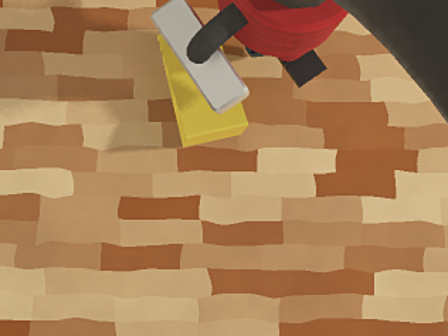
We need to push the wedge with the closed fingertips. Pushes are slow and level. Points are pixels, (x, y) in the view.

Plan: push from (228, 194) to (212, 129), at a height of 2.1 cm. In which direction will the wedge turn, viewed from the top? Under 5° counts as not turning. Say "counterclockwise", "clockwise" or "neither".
neither

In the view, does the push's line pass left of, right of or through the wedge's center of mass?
Through it

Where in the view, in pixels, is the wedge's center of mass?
(204, 97)
